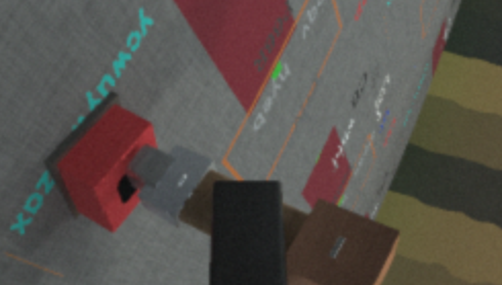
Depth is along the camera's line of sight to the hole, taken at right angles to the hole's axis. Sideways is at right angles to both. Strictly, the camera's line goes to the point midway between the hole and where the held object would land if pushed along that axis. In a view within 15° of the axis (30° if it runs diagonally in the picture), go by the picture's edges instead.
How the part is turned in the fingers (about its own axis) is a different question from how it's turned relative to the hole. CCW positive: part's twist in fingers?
+16°
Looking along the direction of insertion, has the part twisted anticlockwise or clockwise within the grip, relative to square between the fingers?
anticlockwise
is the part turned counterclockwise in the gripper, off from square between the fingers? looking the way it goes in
yes
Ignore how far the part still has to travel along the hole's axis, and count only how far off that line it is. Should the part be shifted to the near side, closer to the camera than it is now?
No
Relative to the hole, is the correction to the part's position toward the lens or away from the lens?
Away from the lens
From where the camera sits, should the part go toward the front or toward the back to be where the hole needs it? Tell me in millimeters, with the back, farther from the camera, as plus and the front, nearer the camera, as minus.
+3.7 mm
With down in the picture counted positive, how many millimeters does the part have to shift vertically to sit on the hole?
4.4 mm
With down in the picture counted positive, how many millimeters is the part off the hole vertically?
-4.4 mm
